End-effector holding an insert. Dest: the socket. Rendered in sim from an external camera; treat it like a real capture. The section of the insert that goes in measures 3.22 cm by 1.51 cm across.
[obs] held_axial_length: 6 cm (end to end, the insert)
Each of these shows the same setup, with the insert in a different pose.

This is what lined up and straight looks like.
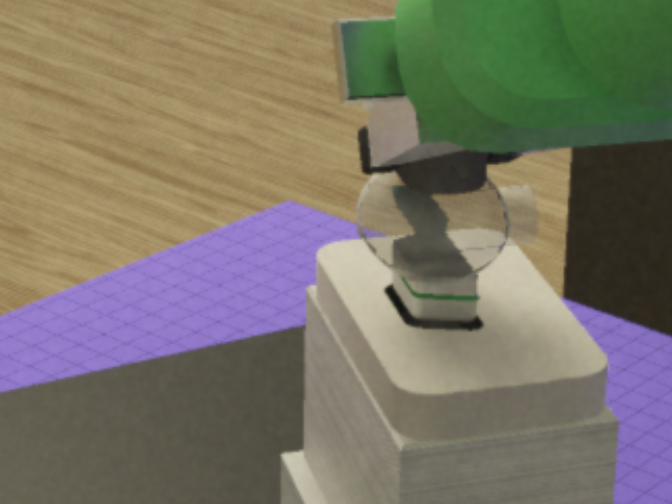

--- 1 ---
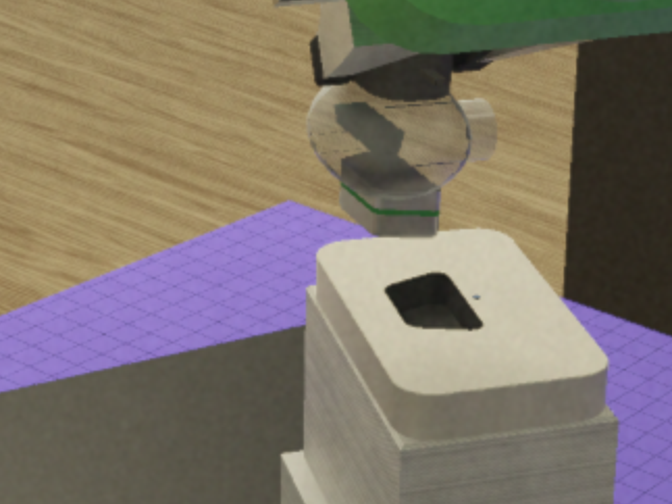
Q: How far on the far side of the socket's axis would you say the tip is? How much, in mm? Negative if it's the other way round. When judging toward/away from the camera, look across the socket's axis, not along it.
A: -16.3

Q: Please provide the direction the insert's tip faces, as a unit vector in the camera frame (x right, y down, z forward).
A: [-0.12, 0.94, 0.31]

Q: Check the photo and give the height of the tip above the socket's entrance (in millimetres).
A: 30.2 mm

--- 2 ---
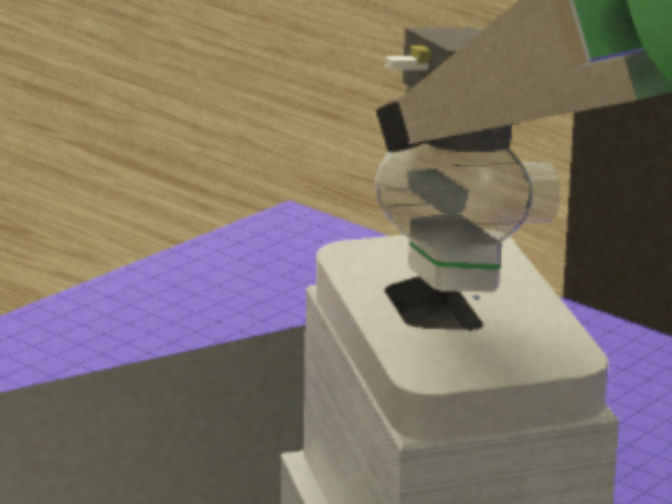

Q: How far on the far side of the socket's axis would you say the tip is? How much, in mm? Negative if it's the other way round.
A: -11.6

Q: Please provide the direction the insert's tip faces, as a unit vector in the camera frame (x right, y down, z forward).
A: [-0.08, 0.98, 0.20]

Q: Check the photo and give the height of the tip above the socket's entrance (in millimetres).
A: 12.8 mm
